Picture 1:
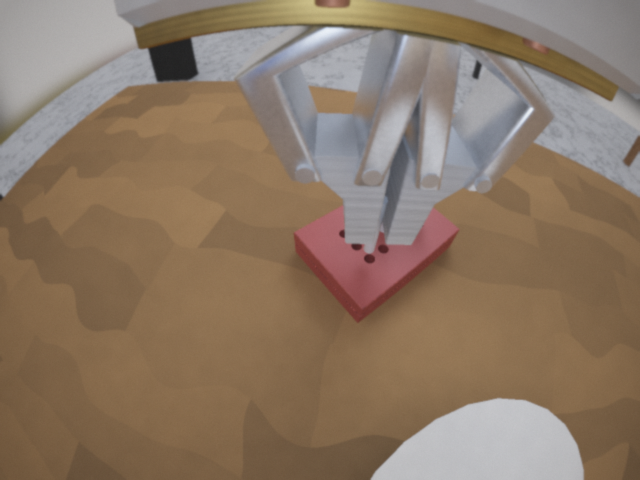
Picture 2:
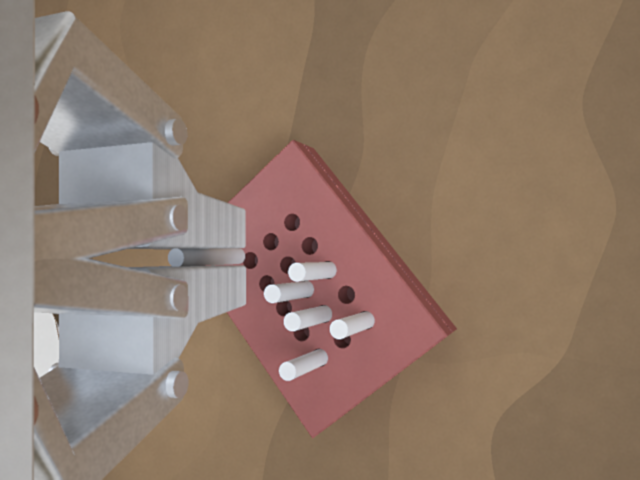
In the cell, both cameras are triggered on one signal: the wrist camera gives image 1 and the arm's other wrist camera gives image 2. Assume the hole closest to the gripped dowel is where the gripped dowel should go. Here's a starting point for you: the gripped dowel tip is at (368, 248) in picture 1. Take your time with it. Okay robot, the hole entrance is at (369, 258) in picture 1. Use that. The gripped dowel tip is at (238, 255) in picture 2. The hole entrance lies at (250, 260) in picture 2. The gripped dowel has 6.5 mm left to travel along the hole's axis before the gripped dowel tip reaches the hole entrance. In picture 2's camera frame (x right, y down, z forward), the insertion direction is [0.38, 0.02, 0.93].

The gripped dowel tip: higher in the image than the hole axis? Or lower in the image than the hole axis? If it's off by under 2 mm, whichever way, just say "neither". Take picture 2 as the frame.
neither
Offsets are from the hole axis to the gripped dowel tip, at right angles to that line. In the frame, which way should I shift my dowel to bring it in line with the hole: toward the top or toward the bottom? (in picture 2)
bottom
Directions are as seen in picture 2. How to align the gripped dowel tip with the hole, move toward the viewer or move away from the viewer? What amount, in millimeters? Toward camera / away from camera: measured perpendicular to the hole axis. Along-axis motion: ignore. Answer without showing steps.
0.1 mm away
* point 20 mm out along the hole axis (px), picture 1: (378, 226)
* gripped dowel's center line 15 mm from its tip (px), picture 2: (205, 256)
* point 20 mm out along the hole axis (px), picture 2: (208, 261)
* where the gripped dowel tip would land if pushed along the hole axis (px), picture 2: (250, 255)
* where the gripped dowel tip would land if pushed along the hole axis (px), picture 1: (366, 258)
